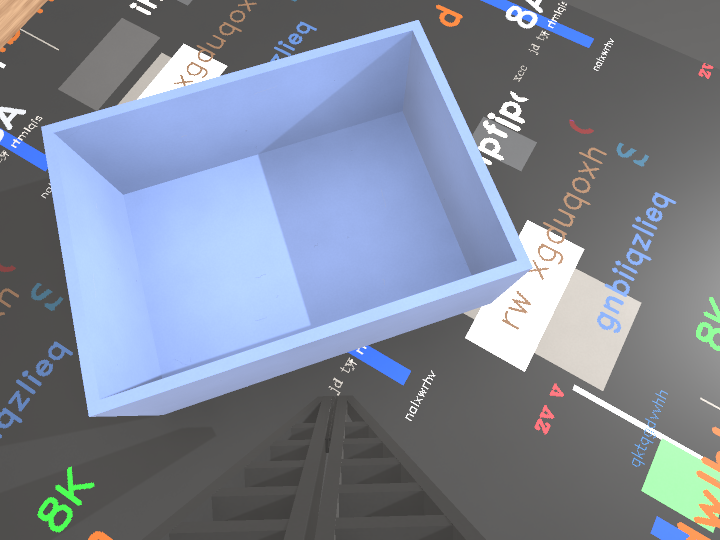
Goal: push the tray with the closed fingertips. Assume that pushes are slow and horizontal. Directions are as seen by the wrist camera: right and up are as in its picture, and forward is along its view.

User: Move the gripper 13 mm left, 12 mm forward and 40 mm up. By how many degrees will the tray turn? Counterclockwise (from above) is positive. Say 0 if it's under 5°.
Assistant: 0

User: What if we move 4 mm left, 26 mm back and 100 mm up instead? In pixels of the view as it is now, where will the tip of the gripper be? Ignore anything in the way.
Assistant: (316, 73)

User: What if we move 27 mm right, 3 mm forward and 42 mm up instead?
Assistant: (414, 277)

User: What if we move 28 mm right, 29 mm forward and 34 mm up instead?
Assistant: (409, 295)

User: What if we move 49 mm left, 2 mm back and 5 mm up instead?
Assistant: (189, 389)

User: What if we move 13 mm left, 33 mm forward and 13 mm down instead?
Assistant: (308, 411)
